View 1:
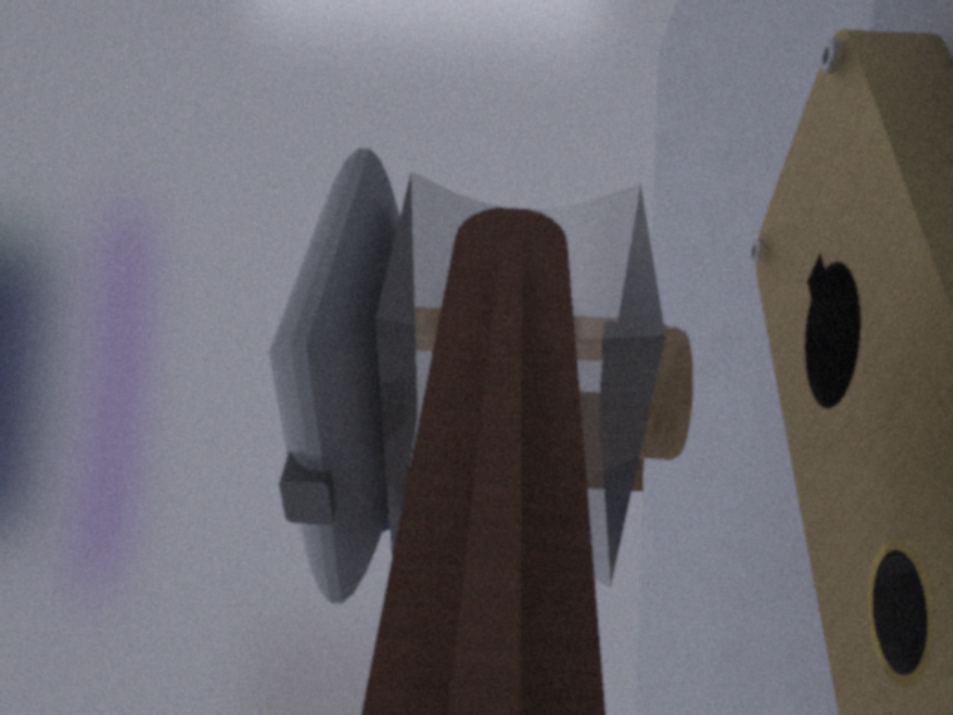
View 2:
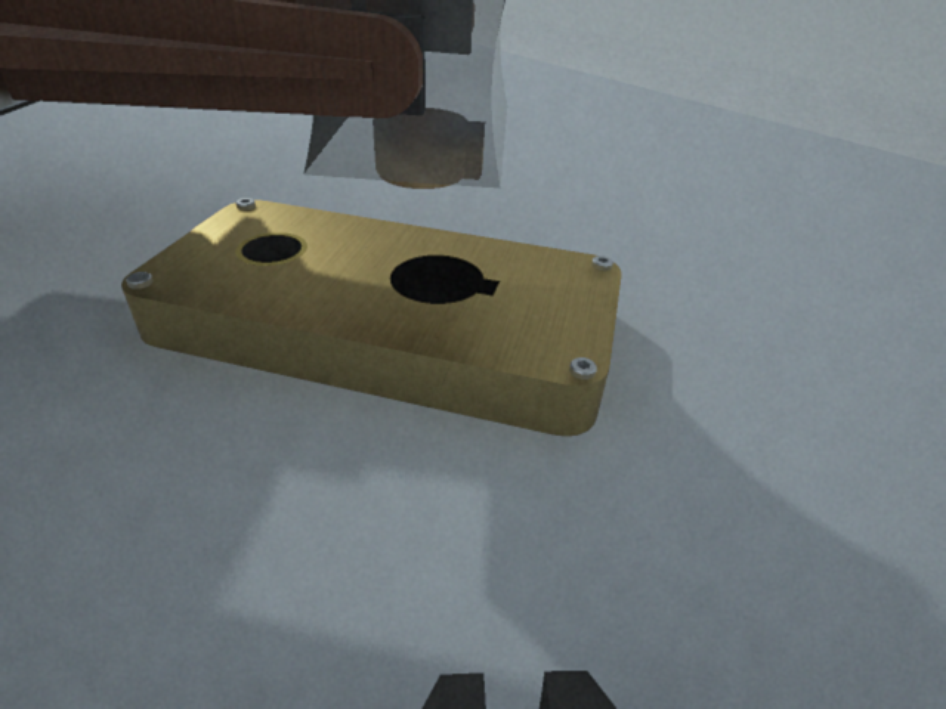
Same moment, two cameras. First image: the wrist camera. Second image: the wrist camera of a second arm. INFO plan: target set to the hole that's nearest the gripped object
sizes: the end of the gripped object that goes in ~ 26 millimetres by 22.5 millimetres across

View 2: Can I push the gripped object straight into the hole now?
Not yet. Roll the gripped object 10.9 degrees clockwise, as seen from its back end. Move the gripped object 3.9 mm to the right and 10.9 mm nearer to the camera. Then push it straight in.
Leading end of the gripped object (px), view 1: [678, 393]
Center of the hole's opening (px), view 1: [830, 335]
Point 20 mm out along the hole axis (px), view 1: [708, 328]
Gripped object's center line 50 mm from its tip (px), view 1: [384, 376]
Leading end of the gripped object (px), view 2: [421, 171]
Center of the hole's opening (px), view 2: [437, 277]
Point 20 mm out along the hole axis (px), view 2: [437, 204]
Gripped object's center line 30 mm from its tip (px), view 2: [420, 35]
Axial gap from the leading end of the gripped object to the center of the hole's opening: 23.7 mm
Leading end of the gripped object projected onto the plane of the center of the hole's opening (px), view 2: [422, 256]
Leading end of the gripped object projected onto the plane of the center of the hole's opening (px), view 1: [820, 402]

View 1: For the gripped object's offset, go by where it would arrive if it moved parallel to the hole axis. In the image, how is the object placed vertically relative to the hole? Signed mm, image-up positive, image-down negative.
-11.2 mm

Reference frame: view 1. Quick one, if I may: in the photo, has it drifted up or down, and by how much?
Down, 11.2 mm

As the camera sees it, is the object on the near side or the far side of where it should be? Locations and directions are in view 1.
the far side

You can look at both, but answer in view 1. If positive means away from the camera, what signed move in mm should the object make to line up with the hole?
-2.7 mm
